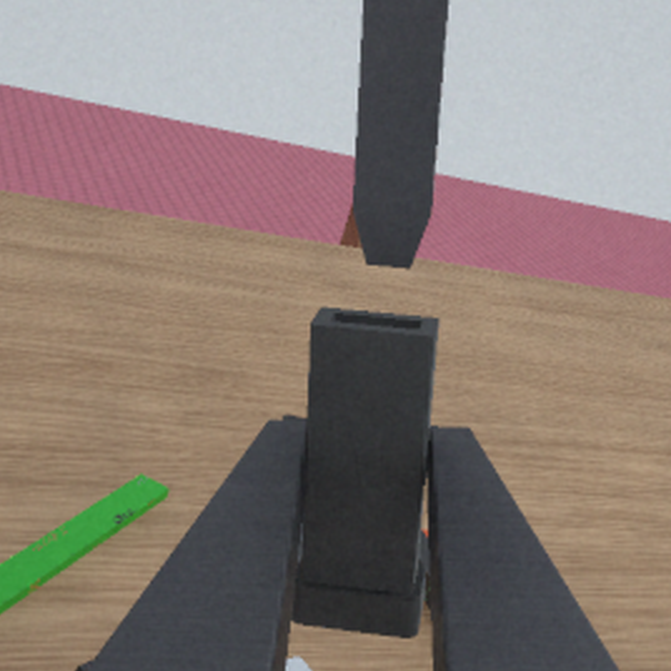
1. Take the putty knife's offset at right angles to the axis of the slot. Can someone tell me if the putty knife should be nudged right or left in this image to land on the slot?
It should be nudged left.

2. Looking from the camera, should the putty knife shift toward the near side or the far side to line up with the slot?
Far side

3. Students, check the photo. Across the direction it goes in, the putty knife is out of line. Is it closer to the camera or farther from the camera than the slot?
Closer
